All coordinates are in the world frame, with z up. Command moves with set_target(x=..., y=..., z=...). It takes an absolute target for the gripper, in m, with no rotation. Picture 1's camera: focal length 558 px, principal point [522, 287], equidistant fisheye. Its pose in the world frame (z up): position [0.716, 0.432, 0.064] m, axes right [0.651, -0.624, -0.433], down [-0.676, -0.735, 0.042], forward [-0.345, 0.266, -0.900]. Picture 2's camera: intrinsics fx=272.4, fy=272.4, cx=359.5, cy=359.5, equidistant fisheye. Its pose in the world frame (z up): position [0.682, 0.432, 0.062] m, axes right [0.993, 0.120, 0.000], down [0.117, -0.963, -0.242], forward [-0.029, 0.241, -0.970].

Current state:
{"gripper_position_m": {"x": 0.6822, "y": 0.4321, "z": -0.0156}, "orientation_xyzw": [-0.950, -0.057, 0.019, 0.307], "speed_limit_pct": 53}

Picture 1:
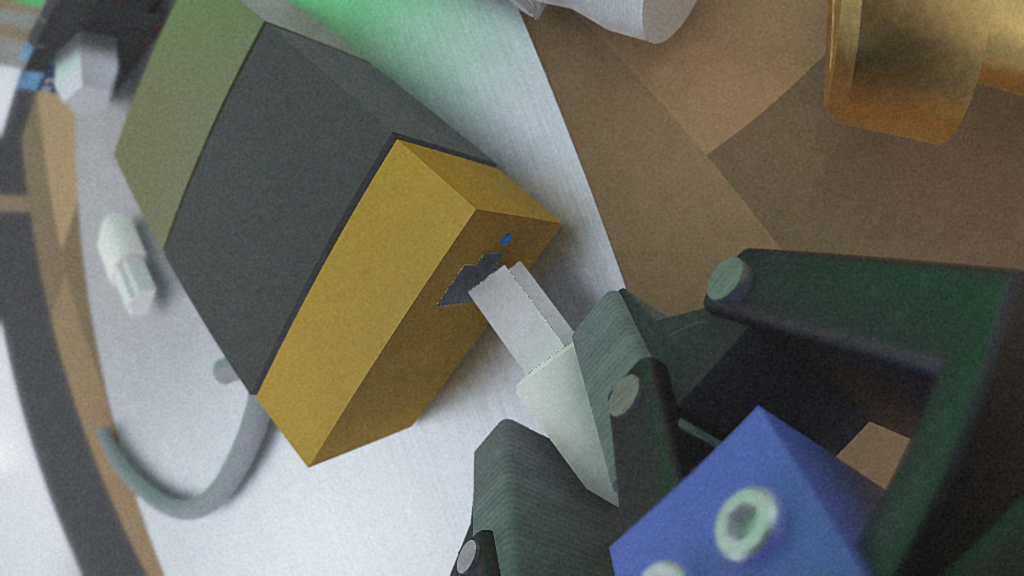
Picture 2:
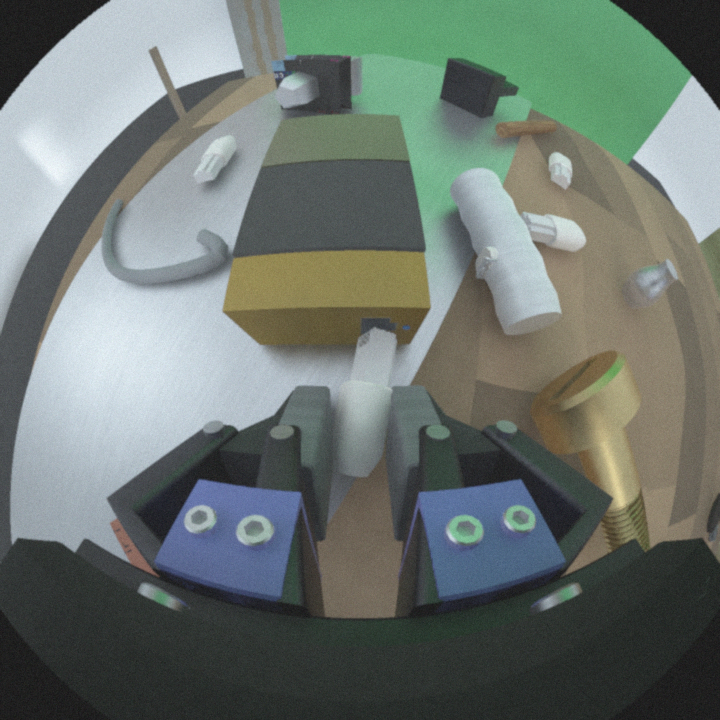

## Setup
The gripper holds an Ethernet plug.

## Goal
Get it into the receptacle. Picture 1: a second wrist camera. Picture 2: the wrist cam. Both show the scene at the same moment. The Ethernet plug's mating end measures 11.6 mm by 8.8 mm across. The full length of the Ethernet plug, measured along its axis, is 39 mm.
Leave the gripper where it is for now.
set_target(x=0.6822, y=0.4321, z=-0.0156)
